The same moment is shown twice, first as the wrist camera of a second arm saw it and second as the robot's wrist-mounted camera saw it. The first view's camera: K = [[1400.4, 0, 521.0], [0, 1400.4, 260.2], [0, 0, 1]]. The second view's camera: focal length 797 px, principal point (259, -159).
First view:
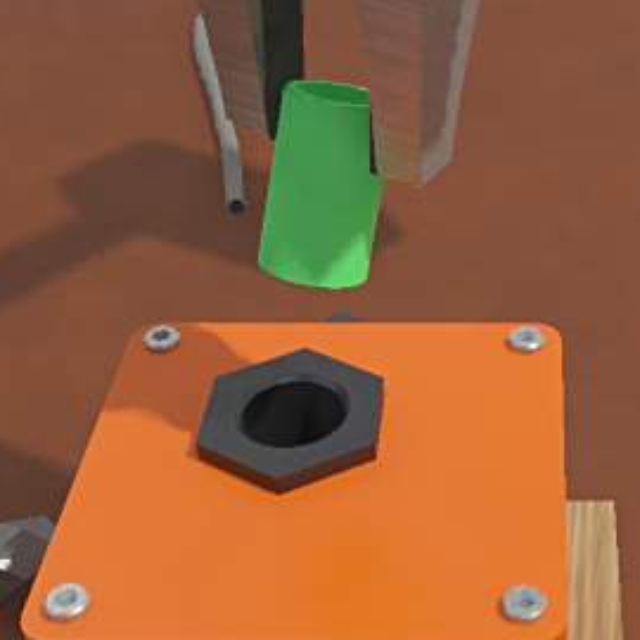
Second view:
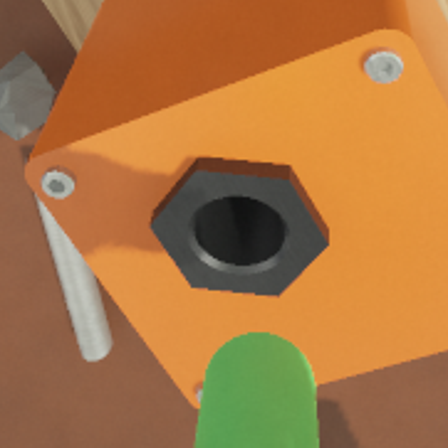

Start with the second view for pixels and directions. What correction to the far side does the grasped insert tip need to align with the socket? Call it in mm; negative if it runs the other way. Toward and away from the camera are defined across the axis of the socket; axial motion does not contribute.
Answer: 2.0

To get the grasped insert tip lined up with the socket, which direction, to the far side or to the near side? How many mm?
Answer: Far side, 2.0 mm

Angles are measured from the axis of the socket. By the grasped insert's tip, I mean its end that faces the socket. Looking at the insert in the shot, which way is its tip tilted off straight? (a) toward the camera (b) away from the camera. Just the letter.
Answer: b

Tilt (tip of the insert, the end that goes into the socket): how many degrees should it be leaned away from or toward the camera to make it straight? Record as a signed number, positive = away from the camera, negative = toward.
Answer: -21°

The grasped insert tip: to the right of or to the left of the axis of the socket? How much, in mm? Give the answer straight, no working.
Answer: Right, 5.0 mm

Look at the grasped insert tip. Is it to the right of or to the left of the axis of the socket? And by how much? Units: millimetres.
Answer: Right, 5.0 mm
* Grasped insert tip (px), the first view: (312, 268)
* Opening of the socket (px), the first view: (292, 409)
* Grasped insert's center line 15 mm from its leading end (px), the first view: (330, 160)
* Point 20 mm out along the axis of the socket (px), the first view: (278, 296)
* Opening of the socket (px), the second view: (238, 235)
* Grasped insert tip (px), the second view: (259, 387)
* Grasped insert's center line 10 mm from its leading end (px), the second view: (256, 445)
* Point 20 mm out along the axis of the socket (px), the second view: (224, 354)
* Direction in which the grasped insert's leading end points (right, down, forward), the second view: [0.03, 0.00, 1.00]
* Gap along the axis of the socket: 25.3 mm
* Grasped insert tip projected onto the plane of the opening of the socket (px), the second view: (270, 229)
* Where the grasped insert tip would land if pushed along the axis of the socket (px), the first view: (328, 412)

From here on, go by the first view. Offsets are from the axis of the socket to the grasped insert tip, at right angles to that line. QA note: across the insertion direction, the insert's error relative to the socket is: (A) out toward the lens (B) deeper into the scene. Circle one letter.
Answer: A
